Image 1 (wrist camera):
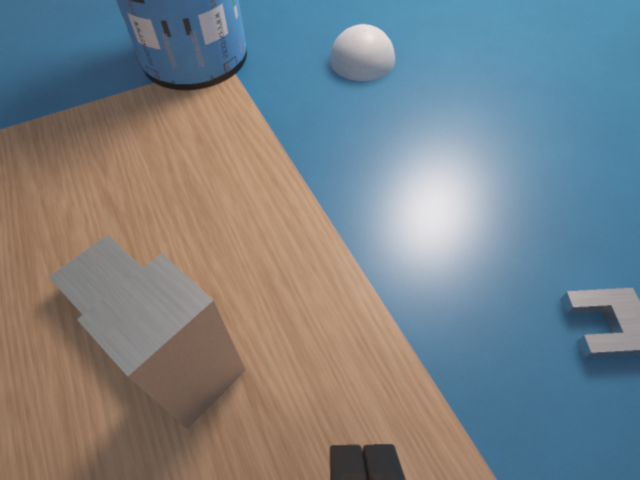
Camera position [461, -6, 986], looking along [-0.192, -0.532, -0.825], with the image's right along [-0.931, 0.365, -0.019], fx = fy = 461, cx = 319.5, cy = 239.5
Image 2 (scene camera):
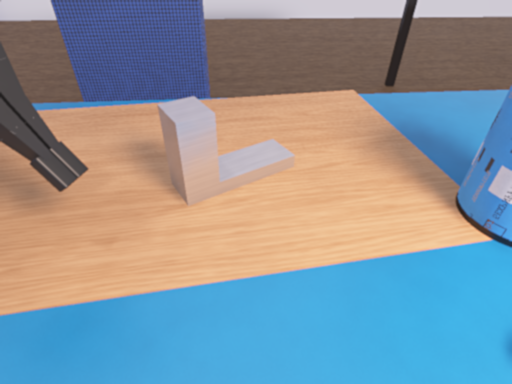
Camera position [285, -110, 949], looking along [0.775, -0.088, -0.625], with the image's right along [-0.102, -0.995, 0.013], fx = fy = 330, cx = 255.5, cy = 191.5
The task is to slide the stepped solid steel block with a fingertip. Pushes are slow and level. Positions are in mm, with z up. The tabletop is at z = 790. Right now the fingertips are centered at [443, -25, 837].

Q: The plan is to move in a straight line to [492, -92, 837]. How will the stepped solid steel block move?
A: It slides along with almost no turn.
